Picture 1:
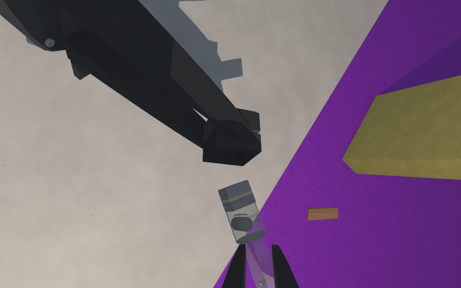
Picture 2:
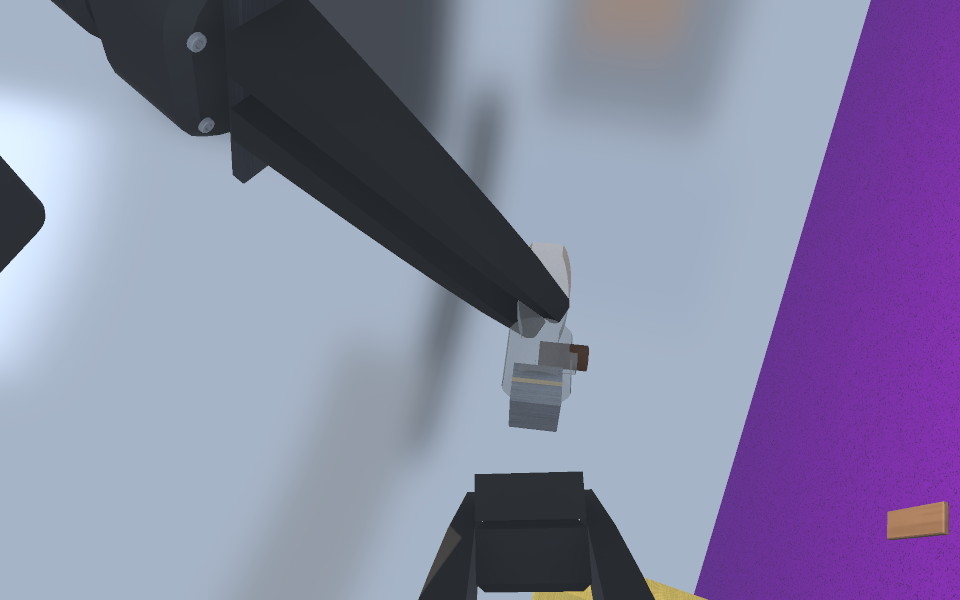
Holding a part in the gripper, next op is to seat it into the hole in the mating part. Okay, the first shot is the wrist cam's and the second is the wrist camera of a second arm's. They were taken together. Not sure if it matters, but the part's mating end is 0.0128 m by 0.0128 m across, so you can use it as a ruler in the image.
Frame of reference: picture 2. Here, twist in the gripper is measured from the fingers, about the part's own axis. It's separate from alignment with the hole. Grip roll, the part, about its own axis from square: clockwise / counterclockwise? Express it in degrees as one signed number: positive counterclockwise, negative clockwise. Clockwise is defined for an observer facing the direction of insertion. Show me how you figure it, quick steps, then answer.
Across its tip, its midline runs from [510, 414] to [557, 419]
Square in the fingers, that would run from [512, 408] to [554, 424]
So it's rolled about 26° clockwise
=> -26

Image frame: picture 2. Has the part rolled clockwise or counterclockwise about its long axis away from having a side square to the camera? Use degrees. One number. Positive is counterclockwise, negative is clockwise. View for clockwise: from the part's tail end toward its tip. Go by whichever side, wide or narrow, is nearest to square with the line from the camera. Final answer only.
1

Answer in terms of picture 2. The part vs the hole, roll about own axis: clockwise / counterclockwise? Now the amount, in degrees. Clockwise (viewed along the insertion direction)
Counterclockwise, 3°

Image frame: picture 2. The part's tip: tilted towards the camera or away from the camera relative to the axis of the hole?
Towards

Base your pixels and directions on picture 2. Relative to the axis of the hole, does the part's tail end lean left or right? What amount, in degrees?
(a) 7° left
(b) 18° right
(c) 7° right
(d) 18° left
c

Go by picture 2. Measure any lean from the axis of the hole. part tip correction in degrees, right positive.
7

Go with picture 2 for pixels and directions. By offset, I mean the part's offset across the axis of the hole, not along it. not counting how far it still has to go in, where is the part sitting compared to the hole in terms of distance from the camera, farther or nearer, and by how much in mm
farther, 1.5 mm

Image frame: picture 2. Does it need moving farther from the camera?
No.
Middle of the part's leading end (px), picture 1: [232, 185]
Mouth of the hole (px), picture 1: [230, 156]
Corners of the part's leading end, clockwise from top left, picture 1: [218, 190], [238, 182], [247, 179], [225, 187]
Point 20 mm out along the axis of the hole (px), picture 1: [231, 194]
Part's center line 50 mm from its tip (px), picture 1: [267, 281]
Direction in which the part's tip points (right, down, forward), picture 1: [-0.34, -0.93, 0.13]
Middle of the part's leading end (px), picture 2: [533, 416]
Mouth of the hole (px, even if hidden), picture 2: [528, 476]
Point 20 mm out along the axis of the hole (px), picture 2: [524, 395]
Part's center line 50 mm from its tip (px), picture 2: [544, 283]
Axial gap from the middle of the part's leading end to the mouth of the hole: 14.6 mm
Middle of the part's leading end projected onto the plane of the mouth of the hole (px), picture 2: [537, 476]
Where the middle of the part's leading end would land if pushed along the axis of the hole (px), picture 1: [231, 158]

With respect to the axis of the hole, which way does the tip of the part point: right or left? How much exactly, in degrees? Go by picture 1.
Left, 19°

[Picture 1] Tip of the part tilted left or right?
Left

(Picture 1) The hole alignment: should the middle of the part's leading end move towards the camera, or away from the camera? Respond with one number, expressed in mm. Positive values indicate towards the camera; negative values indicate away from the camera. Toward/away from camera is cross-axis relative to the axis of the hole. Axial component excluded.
2.6

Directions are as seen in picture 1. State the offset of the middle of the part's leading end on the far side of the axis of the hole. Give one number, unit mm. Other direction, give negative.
2.6
